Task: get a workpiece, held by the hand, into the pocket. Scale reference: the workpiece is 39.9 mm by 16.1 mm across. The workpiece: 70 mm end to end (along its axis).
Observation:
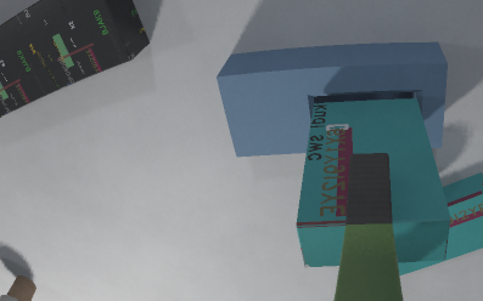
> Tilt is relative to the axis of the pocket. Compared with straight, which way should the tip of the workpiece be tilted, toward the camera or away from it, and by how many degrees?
Toward the camera, 2°
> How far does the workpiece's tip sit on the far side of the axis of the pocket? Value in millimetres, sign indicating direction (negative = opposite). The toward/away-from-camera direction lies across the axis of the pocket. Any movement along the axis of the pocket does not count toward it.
-0.3
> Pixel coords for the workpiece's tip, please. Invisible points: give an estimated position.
[366, 118]
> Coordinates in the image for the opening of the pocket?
[366, 114]
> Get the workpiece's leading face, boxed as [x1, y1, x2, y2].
[315, 98, 415, 137]
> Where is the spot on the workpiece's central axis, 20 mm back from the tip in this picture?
[367, 144]
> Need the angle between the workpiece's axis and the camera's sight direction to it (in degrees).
29°
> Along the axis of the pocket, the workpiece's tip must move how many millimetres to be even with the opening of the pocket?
3.0 mm
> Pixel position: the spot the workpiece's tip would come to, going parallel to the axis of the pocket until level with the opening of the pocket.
[366, 114]
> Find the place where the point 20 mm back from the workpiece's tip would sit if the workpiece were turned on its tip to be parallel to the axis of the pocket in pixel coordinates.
[367, 146]
